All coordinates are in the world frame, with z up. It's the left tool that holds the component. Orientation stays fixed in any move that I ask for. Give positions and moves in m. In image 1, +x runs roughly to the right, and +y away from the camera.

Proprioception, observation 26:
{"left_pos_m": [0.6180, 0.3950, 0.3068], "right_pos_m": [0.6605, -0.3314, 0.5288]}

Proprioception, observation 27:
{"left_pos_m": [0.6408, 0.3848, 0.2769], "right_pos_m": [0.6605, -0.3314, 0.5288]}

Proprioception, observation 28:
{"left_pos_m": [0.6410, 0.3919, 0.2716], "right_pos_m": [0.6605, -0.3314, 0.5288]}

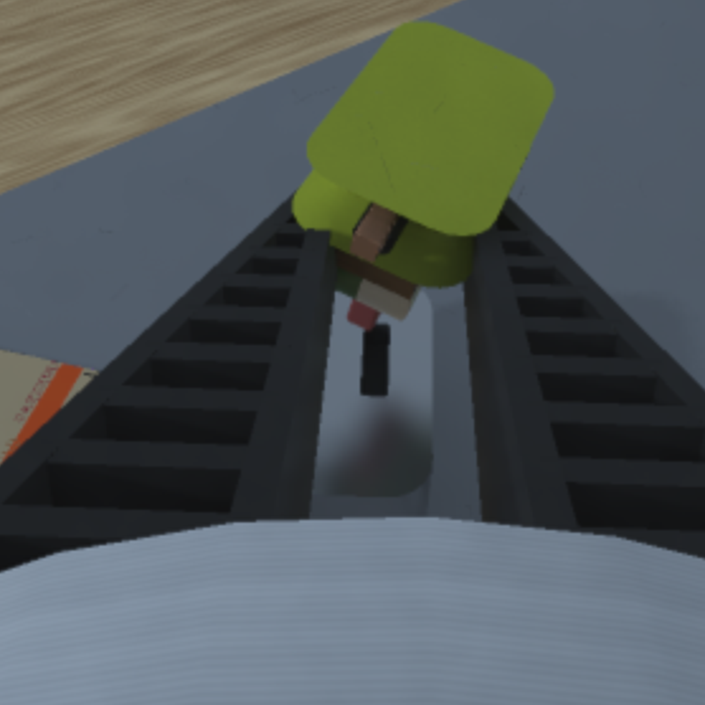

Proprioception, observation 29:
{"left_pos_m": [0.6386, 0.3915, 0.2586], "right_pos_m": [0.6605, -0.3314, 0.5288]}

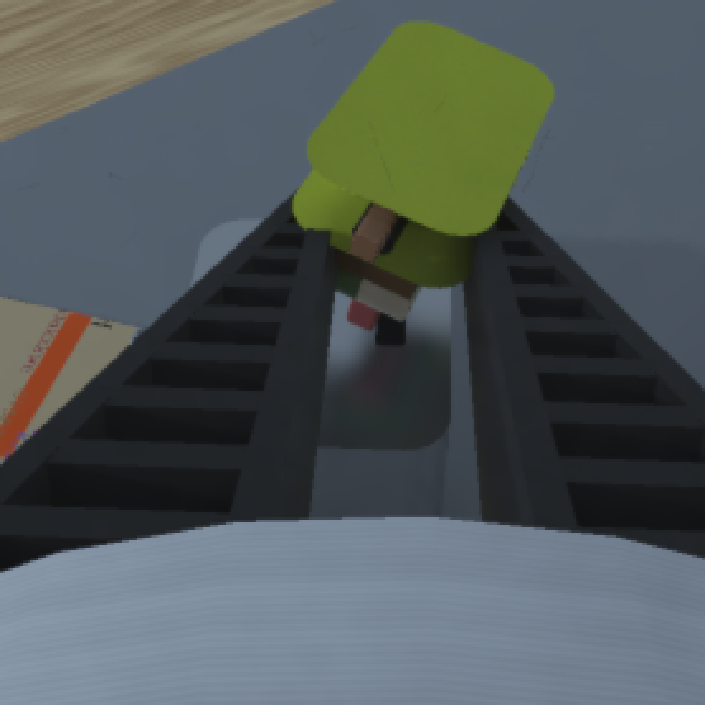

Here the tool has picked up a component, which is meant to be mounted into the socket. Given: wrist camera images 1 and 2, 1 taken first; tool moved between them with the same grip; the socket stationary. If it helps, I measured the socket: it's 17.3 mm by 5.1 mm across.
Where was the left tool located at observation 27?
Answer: [0.6408, 0.3848, 0.2769]
